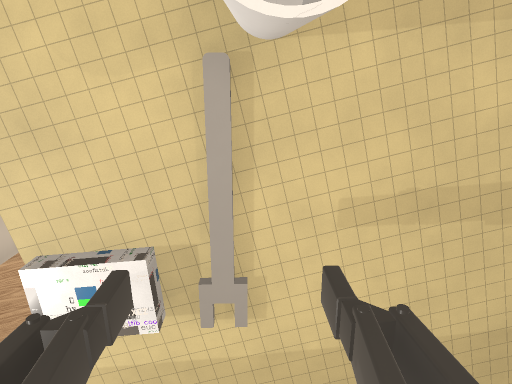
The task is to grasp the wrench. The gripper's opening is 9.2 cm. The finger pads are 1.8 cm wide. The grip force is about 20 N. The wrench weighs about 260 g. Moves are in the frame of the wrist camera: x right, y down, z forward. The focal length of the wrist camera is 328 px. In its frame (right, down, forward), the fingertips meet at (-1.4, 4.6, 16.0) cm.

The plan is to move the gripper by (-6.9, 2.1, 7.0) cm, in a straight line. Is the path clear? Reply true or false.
false

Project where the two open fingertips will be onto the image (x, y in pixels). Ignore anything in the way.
(69, 288) and (202, 285)

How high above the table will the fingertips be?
1.5 cm
